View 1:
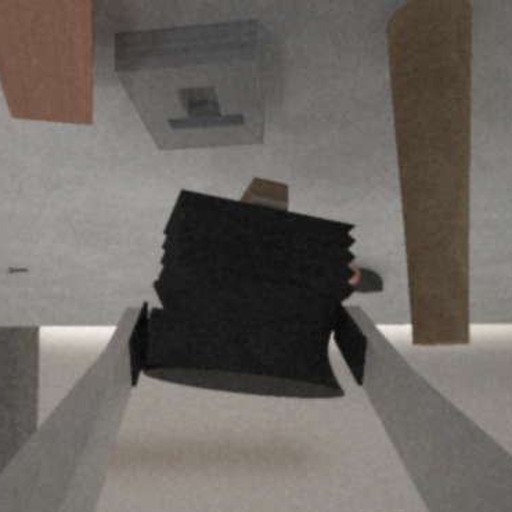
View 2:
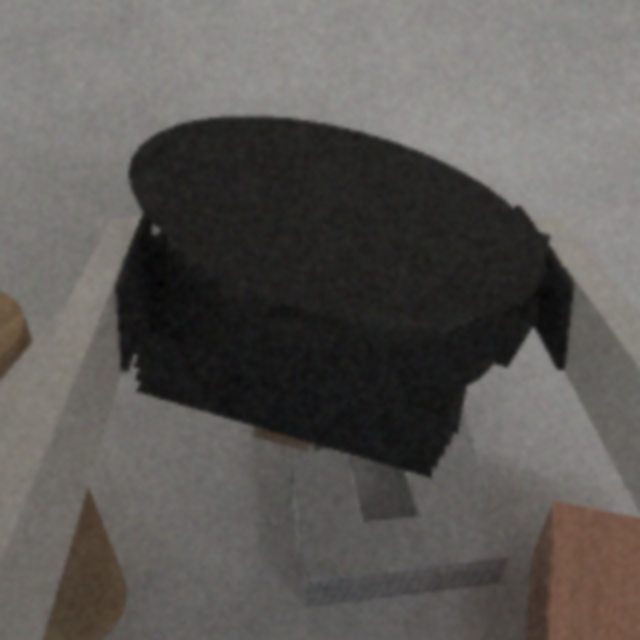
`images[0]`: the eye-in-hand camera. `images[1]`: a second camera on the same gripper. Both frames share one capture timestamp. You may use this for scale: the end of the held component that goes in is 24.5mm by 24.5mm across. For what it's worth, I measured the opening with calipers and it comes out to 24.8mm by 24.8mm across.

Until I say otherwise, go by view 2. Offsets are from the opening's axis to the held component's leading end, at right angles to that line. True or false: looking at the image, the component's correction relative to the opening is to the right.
True
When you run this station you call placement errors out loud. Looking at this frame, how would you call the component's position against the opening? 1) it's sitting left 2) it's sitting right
1
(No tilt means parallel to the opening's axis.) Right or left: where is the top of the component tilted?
right
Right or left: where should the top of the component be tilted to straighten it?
left
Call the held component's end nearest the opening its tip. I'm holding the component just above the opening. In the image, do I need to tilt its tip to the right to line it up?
Yes
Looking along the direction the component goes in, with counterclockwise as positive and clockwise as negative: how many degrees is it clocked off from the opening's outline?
-23°
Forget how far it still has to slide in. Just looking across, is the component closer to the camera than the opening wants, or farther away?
closer
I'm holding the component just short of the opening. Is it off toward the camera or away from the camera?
It's off toward the camera.
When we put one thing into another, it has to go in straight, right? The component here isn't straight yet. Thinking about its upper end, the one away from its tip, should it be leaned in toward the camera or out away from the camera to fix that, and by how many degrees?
Out away from the camera, 11 degrees.
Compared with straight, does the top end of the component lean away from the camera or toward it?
toward
